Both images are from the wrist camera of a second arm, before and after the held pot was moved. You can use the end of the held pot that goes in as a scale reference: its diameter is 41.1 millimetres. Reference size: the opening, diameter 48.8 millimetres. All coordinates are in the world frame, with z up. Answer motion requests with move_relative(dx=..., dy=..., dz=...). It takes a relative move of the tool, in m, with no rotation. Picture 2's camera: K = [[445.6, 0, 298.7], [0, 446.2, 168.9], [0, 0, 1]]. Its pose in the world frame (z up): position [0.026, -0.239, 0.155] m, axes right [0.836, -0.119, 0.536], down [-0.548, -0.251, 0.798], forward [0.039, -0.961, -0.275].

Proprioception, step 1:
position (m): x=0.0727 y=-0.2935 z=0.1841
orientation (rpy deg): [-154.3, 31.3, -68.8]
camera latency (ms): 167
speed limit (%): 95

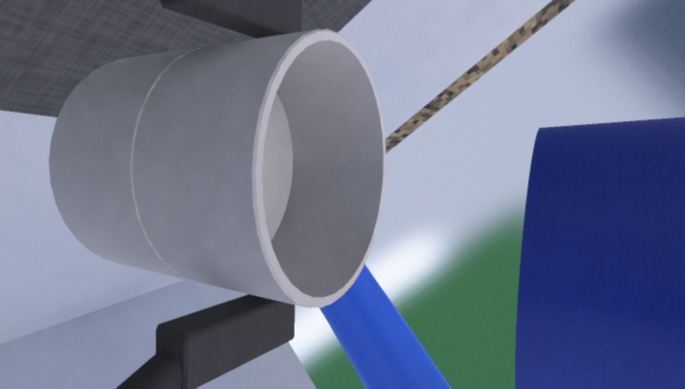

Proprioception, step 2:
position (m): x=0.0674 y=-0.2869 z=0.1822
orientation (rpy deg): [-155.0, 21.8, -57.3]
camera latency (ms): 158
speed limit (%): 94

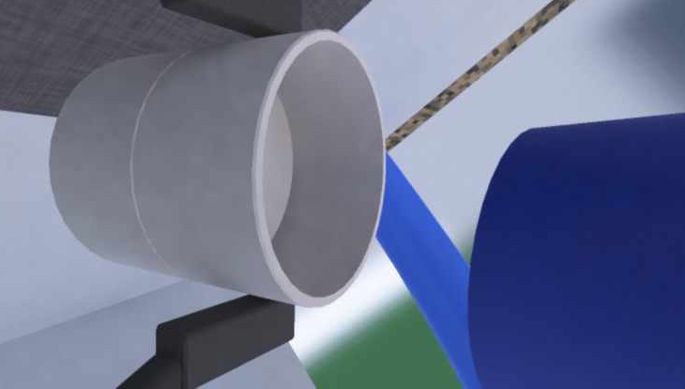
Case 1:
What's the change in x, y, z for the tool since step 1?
x=-0.0053 y=0.0066 z=-0.0019

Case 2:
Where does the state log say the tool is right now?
x=0.0674 y=-0.2869 z=0.1822

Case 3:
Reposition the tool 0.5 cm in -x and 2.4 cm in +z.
move_relative(dx=-0.0050, dy=0.0000, dz=0.0240)

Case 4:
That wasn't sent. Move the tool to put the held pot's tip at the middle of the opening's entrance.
move_relative(dx=-0.0143, dy=-0.0126, dz=-0.0317)
